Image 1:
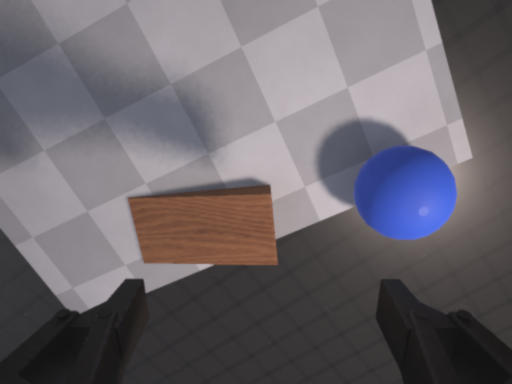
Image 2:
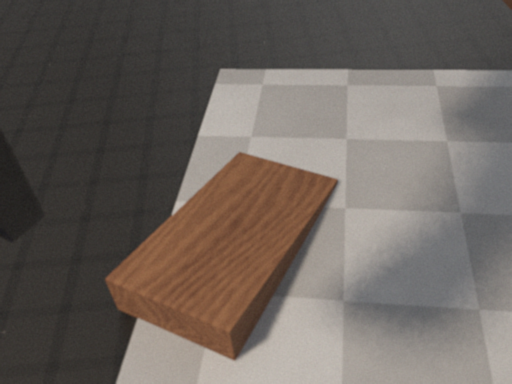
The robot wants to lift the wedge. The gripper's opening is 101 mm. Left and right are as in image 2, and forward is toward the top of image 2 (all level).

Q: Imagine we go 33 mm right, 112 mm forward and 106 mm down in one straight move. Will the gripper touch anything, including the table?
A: No.
